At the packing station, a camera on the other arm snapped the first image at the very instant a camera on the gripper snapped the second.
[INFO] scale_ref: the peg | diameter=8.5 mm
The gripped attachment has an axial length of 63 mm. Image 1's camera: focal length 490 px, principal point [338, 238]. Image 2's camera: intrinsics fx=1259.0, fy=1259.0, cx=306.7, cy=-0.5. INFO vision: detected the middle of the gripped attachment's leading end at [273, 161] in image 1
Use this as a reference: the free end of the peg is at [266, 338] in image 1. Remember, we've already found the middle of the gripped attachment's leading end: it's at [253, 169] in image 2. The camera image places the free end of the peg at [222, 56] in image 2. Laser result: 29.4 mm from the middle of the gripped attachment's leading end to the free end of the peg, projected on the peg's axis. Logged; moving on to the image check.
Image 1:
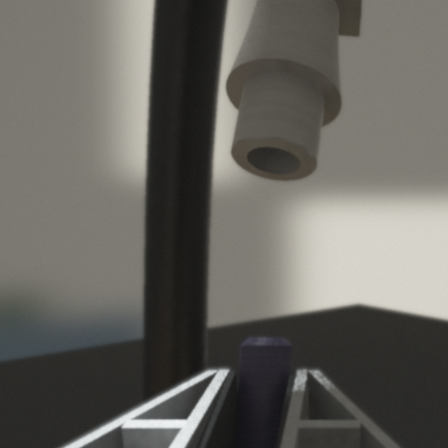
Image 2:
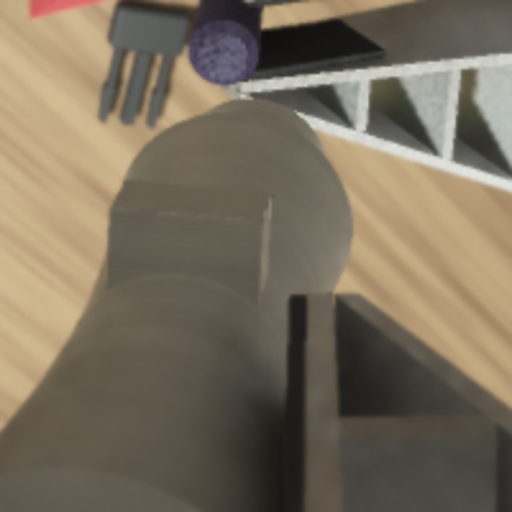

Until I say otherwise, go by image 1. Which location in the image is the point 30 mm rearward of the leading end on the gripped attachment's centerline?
[296, 25]

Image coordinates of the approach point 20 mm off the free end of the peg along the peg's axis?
[271, 222]

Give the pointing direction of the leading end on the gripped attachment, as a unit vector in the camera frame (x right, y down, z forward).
[-0.10, 0.93, -0.35]

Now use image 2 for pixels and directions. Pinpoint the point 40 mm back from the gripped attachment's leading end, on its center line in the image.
[173, 396]

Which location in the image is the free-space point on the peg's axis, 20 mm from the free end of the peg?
[210, 131]

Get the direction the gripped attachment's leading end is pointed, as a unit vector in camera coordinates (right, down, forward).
[0.09, -0.25, 0.96]

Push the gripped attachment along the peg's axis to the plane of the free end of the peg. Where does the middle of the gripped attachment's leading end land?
[263, 53]

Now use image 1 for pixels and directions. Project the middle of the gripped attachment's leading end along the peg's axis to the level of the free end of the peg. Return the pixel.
[267, 336]

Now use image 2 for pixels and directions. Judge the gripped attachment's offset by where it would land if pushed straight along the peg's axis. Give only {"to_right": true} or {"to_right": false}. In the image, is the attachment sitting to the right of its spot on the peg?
{"to_right": true}

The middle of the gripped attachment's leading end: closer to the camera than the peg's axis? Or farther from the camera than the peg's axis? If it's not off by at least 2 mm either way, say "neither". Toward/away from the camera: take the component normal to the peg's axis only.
neither

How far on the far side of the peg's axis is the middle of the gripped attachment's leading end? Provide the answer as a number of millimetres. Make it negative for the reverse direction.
-1.1

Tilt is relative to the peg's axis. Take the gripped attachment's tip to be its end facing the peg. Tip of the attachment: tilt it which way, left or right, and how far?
5.9° to the left

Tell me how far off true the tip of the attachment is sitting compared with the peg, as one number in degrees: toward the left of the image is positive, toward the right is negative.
-5.9°

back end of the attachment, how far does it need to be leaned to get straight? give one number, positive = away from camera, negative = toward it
+5.0°

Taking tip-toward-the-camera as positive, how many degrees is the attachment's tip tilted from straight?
-5.0 degrees

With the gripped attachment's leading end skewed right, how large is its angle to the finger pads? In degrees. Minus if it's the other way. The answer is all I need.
+5.2
